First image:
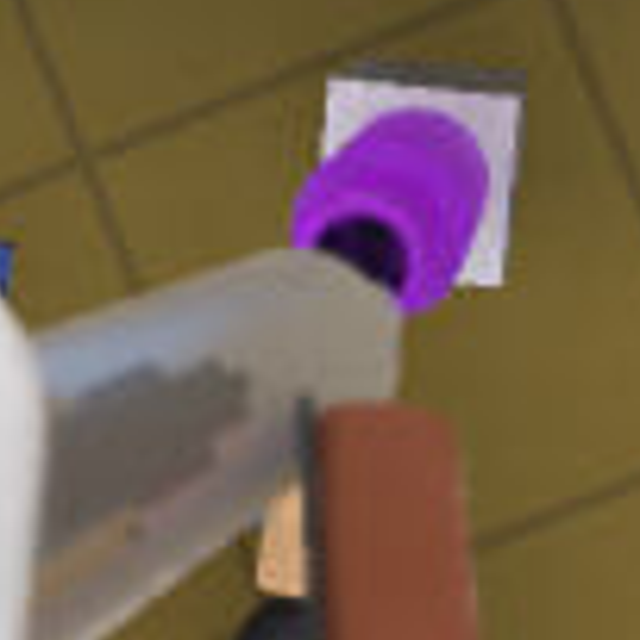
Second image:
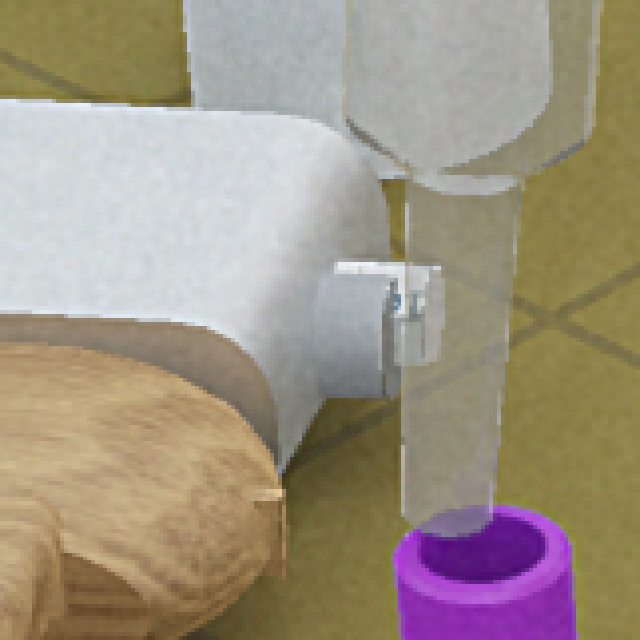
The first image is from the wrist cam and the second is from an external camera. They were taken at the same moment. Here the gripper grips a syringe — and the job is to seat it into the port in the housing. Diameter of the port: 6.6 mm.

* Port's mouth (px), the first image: (358, 262)
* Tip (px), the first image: (367, 316)
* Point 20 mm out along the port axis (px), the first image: (332, 300)
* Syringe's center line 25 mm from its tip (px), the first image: (287, 358)
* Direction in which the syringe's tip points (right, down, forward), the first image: [0.20, 0.09, 0.98]
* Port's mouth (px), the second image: (482, 548)
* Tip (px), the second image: (446, 511)
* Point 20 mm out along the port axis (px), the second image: (457, 210)
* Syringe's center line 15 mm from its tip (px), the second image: (460, 259)
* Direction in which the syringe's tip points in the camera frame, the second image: [-0.11, 0.82, 0.57]
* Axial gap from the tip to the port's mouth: 0 mm
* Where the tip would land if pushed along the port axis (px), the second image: (447, 518)
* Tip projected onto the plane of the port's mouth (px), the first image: (367, 315)
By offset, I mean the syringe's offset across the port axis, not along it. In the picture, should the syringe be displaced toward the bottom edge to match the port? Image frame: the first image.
No
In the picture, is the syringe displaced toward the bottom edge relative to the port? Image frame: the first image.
Yes
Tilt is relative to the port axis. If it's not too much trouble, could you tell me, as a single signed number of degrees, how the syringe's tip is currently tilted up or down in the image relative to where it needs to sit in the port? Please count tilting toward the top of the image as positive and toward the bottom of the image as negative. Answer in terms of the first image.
-2°
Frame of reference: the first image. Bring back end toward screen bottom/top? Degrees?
Toward screen bottom, 2°
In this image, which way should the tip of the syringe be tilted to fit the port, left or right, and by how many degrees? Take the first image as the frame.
Left, 6 degrees
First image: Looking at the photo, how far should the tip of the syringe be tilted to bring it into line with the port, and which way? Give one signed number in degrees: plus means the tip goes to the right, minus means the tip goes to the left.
-6°
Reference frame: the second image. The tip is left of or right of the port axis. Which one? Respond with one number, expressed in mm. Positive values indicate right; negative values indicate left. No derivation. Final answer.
-2
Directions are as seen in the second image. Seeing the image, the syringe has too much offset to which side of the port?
The left
